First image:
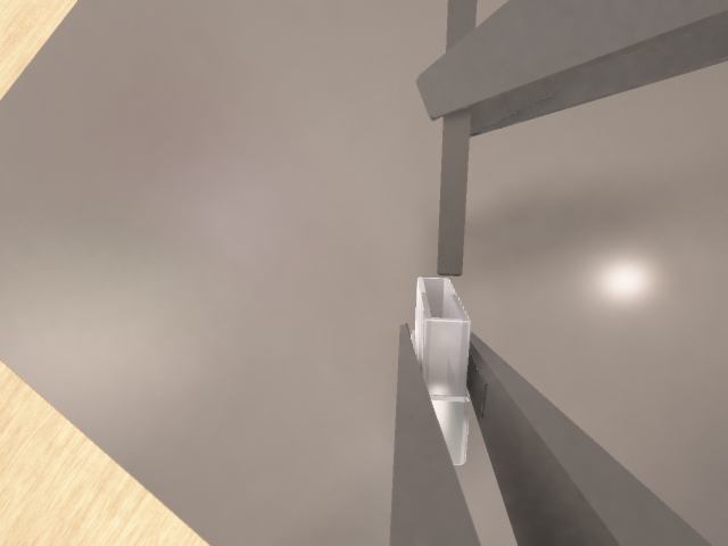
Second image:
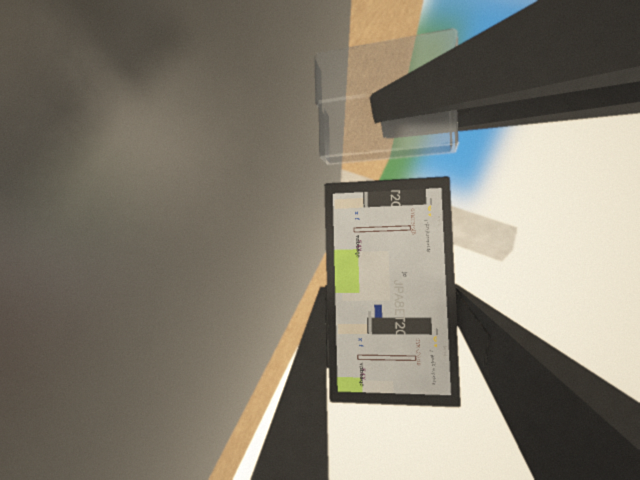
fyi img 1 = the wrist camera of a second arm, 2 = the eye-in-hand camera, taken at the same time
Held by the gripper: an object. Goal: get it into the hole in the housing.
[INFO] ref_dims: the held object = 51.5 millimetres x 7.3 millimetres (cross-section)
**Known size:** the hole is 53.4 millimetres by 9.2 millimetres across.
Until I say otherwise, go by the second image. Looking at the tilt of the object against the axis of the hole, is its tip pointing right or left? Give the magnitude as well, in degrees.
0°
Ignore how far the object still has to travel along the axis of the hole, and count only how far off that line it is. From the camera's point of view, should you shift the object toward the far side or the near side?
The far side
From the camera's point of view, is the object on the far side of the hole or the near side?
The near side
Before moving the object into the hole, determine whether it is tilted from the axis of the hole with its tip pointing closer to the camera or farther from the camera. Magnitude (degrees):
1° closer
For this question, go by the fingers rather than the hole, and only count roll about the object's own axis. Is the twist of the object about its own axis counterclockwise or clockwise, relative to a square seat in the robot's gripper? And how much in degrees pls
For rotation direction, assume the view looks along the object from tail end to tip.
8° counterclockwise
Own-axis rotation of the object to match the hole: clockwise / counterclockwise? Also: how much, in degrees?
7° counterclockwise
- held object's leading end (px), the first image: [449, 260]
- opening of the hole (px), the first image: [439, 294]
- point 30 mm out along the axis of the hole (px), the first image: [443, 211]
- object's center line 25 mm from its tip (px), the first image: [452, 189]
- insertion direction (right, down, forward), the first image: [-0.01, 0.98, 0.21]
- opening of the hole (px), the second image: [386, 154]
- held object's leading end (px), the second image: [385, 181]
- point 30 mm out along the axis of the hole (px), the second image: [388, 223]
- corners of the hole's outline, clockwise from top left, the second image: [324, 157], [452, 144], [450, 151], [329, 163]
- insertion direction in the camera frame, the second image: [-0.01, -1.00, 0.08]
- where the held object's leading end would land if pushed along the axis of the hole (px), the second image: [384, 152]
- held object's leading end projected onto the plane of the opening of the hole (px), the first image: [447, 294]
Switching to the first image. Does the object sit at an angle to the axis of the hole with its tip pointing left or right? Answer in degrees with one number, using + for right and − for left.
1
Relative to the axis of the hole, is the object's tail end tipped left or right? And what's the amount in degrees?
1° left
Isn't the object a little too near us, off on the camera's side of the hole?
No
